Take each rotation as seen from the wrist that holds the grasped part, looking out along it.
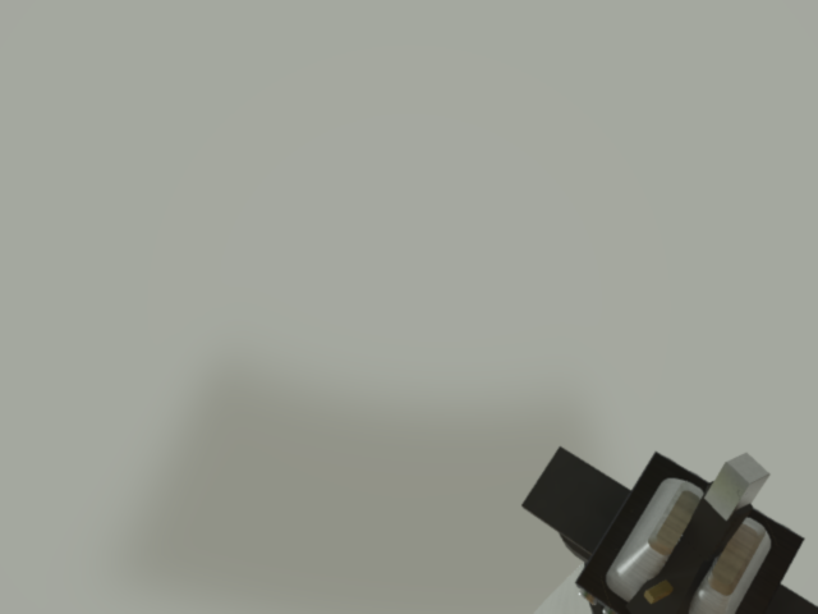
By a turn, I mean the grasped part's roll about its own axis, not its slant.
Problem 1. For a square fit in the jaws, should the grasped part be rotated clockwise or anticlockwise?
clockwise
